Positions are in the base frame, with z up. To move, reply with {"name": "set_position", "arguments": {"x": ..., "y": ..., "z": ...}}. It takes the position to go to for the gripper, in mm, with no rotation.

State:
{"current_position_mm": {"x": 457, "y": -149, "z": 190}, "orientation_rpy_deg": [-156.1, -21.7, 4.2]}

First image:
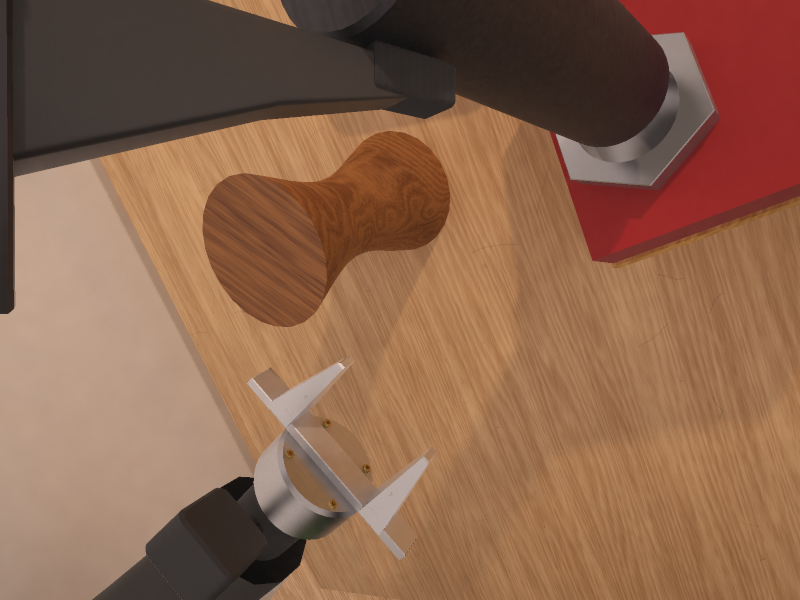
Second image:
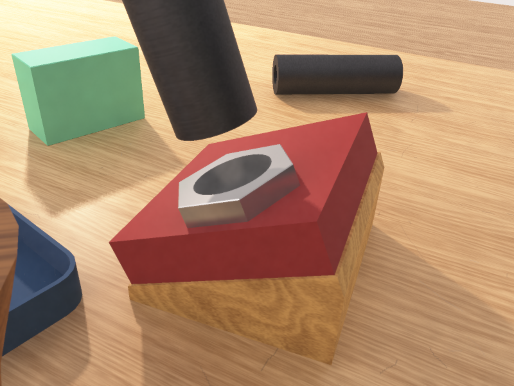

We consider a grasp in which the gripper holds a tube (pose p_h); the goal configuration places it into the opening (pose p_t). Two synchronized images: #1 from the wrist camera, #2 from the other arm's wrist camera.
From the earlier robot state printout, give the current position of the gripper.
{"x": 457, "y": -149, "z": 190}
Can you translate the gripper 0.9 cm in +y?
{"name": "set_position", "arguments": {"x": 457, "y": -140, "z": 190}}
